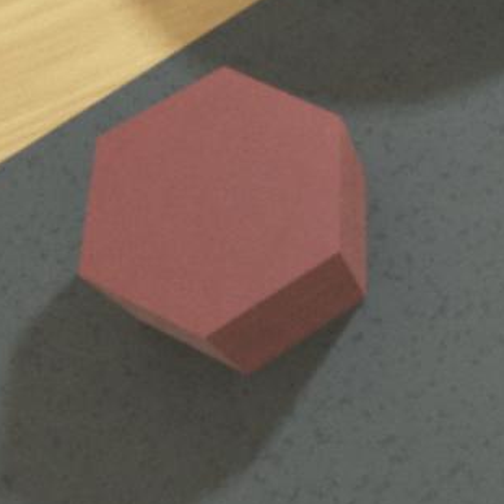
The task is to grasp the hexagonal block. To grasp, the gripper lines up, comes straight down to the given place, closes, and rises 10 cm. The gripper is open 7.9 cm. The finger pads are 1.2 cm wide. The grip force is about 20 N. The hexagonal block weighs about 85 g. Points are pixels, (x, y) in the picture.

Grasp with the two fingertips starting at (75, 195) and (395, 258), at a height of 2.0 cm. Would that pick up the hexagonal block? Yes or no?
Yes
